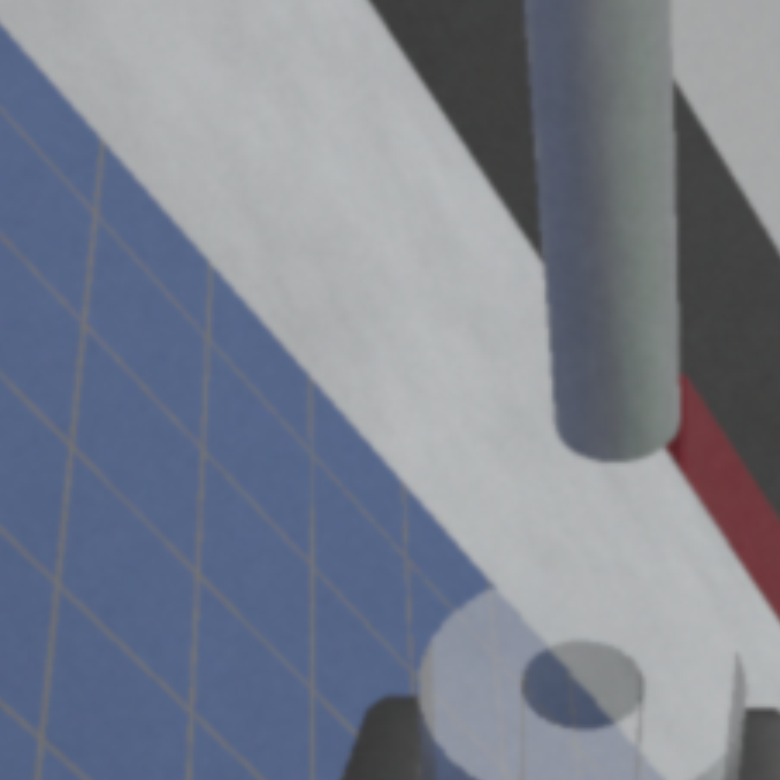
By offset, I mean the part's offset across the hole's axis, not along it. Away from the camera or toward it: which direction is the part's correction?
Toward the camera.

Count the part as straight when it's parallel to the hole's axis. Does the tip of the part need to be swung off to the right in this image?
No.

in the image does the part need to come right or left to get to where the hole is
left

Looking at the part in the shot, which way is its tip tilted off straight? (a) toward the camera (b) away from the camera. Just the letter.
b

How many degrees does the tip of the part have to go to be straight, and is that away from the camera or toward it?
3°, toward the camera
